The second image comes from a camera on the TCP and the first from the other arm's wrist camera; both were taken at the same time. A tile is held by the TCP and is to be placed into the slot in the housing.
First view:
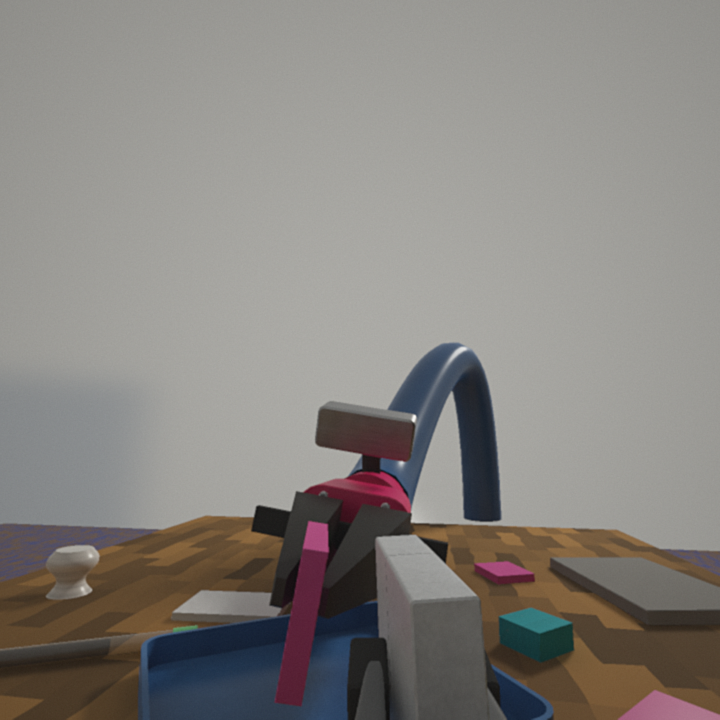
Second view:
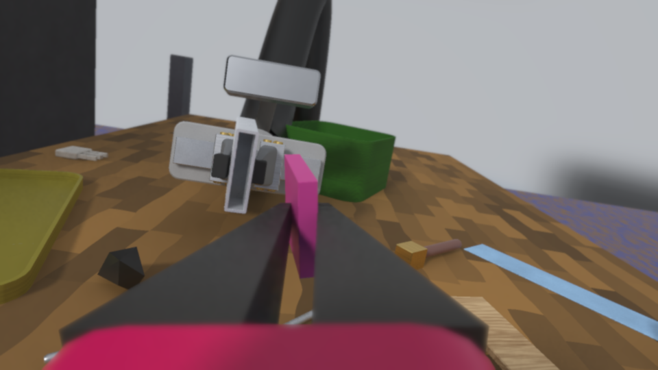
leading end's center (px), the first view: x=302, y=625
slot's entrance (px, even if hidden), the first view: x=400, y=626
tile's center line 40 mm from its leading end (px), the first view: x=307, y=579
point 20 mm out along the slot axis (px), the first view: x=388, y=598
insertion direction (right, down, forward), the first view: [0.09, -0.18, -0.98]
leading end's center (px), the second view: x=292, y=193
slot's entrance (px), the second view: x=241, y=172
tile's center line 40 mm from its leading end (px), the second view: x=306, y=227
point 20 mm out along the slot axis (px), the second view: x=241, y=184
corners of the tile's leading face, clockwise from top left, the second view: x=284, y=154, x=299, y=153, x=300, y=230, x=286, y=231
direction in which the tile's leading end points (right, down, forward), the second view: [-0.21, -0.28, 0.94]
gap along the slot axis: 13.3 mm
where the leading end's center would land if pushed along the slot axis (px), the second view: x=289, y=185
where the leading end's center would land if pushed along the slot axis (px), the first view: x=299, y=648

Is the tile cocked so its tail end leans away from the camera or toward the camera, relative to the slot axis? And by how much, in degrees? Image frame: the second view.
0°

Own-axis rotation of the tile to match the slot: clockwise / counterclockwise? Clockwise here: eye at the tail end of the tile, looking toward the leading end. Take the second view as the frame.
clockwise

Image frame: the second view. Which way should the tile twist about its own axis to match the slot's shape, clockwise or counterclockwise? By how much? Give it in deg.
clockwise, 12°

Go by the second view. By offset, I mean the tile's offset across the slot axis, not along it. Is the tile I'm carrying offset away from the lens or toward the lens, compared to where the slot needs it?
It's offset away from the lens.

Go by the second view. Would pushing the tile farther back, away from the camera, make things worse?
Yes

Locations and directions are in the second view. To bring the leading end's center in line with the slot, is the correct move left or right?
left

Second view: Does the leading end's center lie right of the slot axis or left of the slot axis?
right
